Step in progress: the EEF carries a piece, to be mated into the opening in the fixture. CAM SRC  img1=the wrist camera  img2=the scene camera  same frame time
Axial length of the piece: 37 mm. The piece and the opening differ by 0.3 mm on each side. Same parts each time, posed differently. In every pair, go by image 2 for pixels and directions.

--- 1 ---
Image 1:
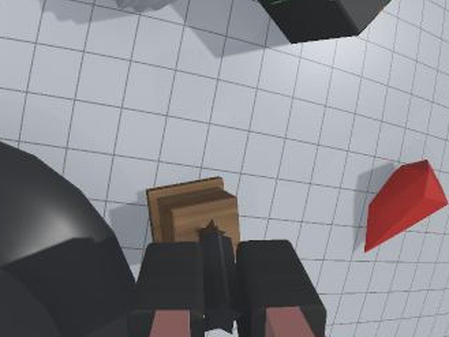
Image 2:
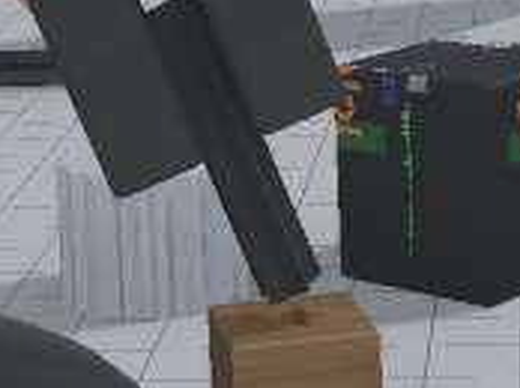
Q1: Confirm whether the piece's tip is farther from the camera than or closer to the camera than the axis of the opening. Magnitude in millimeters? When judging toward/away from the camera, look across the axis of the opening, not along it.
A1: 0.0 mm

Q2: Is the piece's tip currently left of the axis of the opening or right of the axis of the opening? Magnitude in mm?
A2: 0.1 mm right

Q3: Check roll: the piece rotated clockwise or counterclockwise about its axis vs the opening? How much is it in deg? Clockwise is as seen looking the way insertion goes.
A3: 4.5° counterclockwise

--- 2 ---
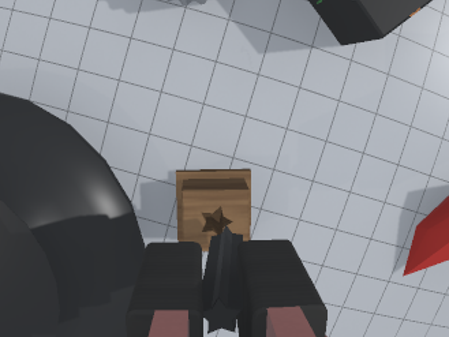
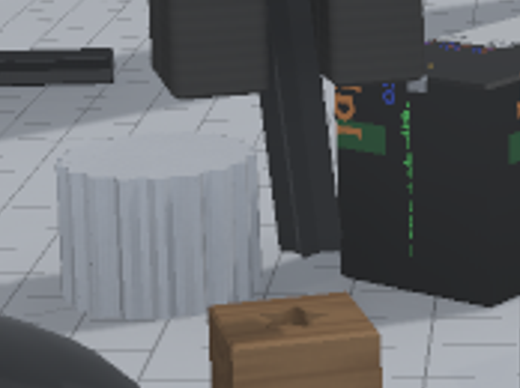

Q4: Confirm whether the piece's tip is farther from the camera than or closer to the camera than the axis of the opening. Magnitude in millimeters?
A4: 1.3 mm closer

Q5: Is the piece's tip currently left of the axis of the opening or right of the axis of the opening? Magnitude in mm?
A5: 2.8 mm right

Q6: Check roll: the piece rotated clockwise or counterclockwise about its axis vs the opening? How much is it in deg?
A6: 22.3° counterclockwise

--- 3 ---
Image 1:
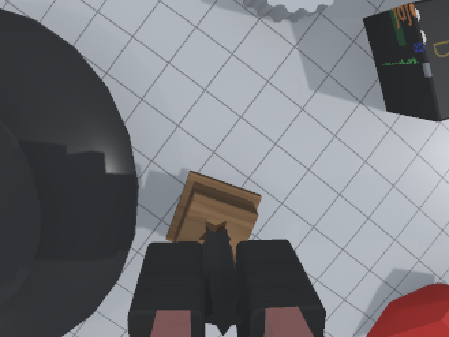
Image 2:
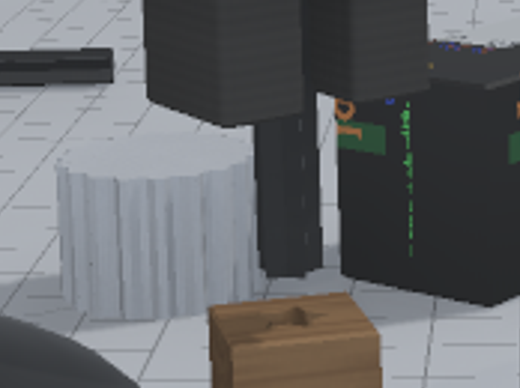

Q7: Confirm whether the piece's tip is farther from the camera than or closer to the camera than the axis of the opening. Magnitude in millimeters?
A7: 0.2 mm farther

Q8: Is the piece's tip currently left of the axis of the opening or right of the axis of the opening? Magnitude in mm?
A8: 0.1 mm left

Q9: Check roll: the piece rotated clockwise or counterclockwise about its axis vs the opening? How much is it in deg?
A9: 0.0°

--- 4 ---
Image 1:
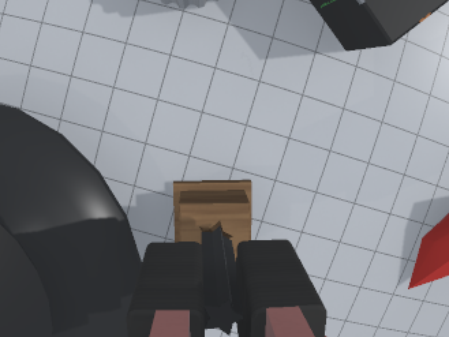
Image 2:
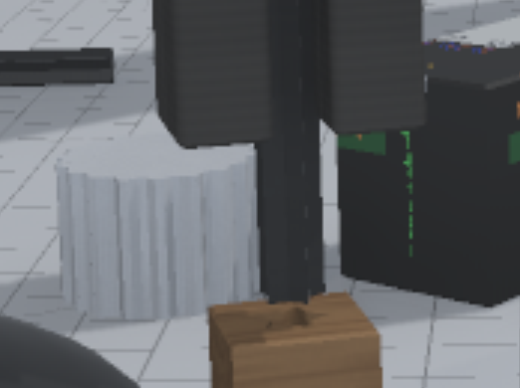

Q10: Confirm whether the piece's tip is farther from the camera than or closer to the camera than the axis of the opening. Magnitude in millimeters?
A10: 0.0 mm

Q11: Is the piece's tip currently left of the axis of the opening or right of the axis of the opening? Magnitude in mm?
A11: 0.0 mm

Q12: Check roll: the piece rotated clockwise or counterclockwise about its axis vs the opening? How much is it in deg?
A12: 0.0°

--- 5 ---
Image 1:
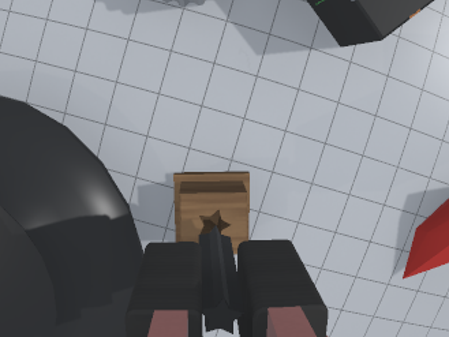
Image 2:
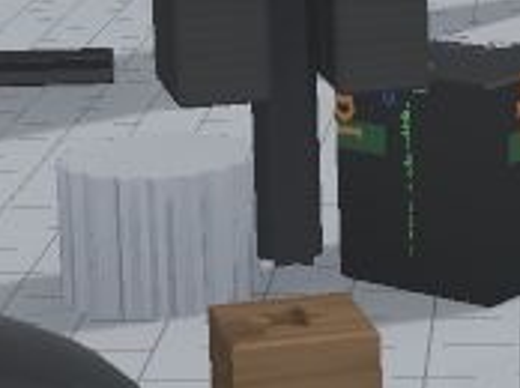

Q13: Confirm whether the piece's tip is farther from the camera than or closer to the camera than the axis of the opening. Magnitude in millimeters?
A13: 1.3 mm closer

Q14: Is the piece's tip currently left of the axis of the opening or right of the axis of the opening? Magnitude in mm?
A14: 0.1 mm right

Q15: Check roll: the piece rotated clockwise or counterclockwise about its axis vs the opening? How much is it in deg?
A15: 12.1° counterclockwise
